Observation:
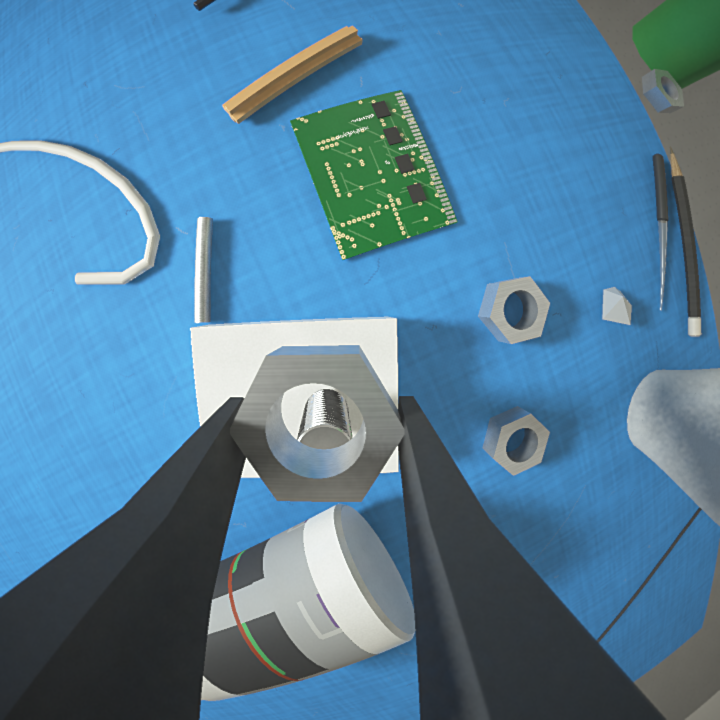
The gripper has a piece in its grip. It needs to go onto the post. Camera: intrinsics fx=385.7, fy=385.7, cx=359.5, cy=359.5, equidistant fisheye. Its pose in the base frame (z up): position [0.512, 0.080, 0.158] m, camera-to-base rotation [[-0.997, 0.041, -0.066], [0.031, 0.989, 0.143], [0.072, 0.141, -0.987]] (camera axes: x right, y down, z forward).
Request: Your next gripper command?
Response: Swing the piece's back end 4 deg right, pivoting on its leading end. Move the piece 1.0 mm right and 17.1 mm away from the camera. Then slide it straight on.

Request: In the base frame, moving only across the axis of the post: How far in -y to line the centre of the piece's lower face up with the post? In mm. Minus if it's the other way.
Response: -17.1

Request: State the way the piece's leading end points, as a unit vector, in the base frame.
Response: [-0.07, 0.00, -1.00]

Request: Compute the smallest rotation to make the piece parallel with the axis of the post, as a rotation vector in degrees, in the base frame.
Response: [0, -4, 0]

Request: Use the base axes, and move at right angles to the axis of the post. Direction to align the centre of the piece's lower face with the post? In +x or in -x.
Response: +x

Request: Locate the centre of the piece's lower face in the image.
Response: [322, 410]

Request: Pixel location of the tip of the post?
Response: [324, 453]

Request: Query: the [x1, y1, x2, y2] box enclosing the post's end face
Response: [296, 427, 352, 478]

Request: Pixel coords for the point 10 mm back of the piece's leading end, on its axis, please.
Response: [317, 426]

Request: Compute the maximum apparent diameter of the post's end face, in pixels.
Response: 56 px

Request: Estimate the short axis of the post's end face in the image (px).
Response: 51 px

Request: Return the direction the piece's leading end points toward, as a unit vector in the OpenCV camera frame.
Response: [0.00, -0.14, 0.99]

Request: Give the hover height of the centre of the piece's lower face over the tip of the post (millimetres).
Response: 19.8 mm

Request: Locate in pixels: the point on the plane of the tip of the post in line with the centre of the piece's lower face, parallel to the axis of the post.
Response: [324, 388]

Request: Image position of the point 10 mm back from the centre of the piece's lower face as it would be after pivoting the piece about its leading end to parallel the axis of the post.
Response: [321, 426]
